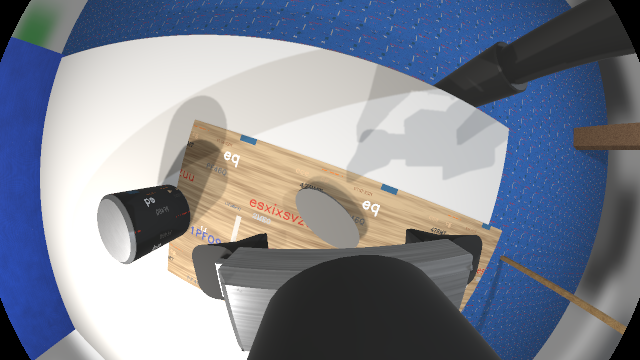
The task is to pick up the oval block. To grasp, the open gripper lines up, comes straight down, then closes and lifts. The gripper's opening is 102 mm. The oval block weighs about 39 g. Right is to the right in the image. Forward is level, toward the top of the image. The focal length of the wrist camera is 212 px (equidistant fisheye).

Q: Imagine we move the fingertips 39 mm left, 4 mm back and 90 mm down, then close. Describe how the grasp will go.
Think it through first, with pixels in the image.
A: Open fingertips: (255, 216) and (343, 216)
Their height above the table: 4 mm
Way in: a finger hits the oval block at (345, 224).
Answer: A finger hits the oval block on the way in.

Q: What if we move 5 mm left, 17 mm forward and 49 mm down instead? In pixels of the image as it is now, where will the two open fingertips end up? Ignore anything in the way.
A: (274, 206) and (382, 204)

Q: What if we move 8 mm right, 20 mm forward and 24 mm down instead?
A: (283, 210) and (405, 206)

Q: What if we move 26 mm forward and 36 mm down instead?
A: (277, 200) and (393, 197)

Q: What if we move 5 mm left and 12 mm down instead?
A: (265, 237) and (393, 234)
